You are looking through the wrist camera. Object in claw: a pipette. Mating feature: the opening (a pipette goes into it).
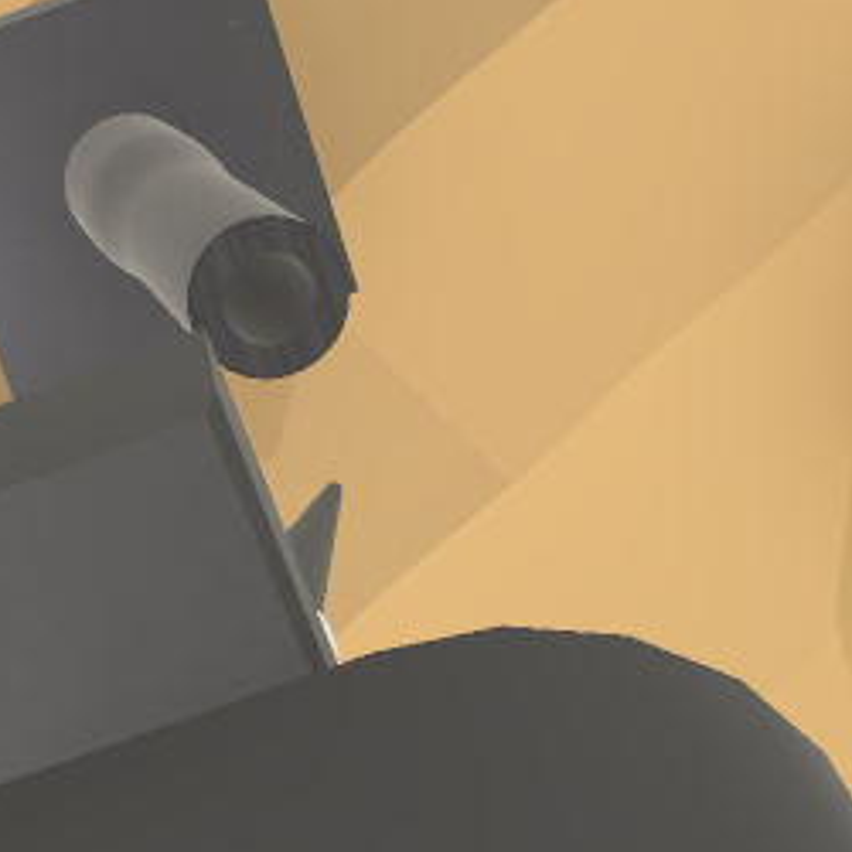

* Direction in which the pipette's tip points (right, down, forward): [0.20, -0.25, 0.95]

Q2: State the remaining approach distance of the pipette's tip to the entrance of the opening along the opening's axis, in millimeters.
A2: Unclear when looking along the axis: about 5 to 28 mm. A side view would help.

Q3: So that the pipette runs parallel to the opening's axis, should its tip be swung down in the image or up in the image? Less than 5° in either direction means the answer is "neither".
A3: neither

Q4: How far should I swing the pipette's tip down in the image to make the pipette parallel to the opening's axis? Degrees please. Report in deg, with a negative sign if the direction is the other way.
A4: 0.1
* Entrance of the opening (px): (269, 298)
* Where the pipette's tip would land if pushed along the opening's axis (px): (293, 445)

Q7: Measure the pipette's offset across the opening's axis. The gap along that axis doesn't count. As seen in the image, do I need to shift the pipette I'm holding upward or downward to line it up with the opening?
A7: upward

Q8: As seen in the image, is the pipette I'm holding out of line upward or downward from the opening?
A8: downward
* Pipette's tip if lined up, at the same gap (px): (308, 331)
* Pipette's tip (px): (333, 490)

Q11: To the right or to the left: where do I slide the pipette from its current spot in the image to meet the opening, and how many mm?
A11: To the left, 2.7 mm

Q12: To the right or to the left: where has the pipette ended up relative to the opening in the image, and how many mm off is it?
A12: To the right, 2.7 mm

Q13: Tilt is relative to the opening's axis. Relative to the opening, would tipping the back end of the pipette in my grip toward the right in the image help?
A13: Yes

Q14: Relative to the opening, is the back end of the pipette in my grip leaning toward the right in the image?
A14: No
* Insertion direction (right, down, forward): [-0.12, -0.26, 0.96]
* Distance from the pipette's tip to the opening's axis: 15.1 mm
